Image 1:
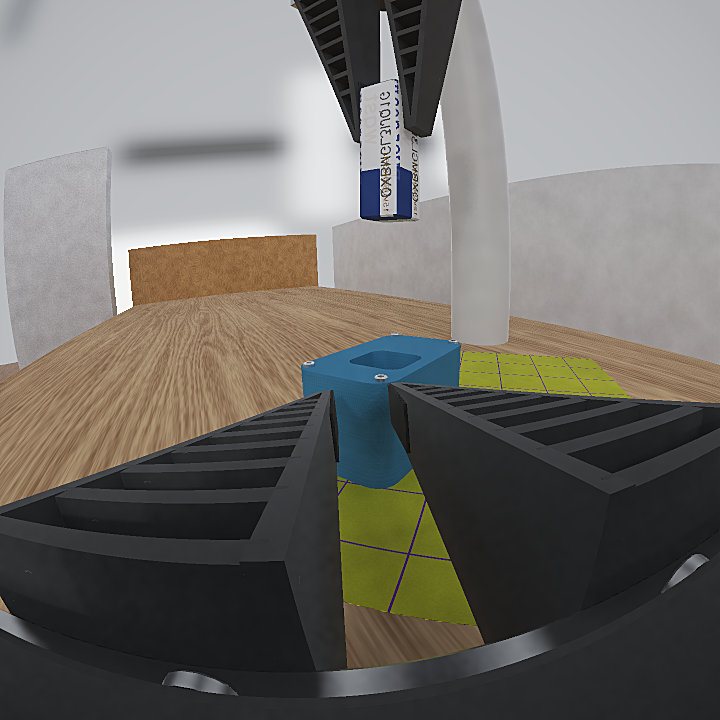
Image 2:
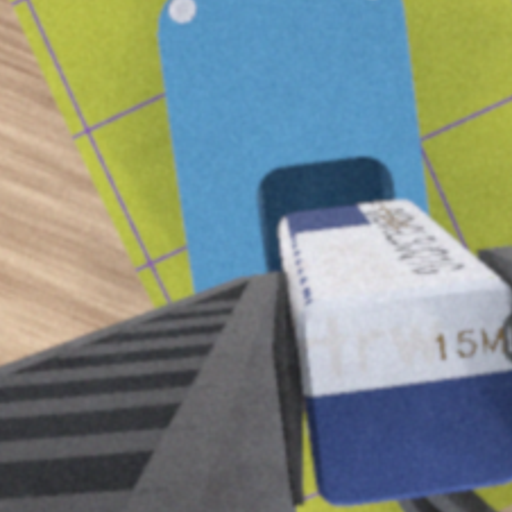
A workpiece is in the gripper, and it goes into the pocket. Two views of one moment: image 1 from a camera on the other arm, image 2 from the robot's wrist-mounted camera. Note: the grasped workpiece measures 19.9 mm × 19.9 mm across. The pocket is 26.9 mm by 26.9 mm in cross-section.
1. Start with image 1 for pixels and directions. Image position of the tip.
(390, 219)
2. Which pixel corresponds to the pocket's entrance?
(386, 359)
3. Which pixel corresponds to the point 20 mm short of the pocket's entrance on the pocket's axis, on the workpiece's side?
(385, 315)
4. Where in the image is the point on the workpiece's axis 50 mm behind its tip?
(389, 114)
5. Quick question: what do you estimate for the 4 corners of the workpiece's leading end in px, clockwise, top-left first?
(360, 218), (397, 216), (419, 221), (384, 222)
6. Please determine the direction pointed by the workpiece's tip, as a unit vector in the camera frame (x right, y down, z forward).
[0.00, 0.96, 0.27]
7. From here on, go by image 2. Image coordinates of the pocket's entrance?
(330, 229)
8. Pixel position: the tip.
(355, 274)
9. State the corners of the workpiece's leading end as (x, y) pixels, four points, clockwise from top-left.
(283, 218), (412, 203), (424, 328), (298, 344)
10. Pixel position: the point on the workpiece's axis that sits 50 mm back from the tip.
(398, 362)
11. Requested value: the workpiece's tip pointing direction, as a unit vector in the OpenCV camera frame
[-0.09, -0.09, 0.99]
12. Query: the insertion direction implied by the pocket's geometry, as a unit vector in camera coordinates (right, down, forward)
[-0.06, -0.11, 0.99]
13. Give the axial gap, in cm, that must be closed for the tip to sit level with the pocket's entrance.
6.17 cm
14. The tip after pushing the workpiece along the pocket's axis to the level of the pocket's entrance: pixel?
(336, 212)
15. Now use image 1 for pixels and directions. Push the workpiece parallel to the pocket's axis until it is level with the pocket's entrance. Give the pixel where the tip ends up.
(392, 358)
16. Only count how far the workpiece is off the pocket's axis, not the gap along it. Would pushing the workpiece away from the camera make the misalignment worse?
Yes
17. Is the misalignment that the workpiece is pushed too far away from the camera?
Yes
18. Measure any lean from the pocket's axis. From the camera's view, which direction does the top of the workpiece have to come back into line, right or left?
Left
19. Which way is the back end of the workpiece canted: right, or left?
It's canted right.
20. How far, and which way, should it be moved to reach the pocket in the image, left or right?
3.1 mm left
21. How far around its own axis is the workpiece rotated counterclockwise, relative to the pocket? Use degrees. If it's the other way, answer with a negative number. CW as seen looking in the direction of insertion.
-1.1
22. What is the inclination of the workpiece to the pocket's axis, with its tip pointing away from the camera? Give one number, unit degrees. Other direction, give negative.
0.2
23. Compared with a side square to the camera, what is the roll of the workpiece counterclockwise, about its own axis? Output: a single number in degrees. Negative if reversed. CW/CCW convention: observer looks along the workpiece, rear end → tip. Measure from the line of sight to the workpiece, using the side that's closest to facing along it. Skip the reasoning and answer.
-32.3
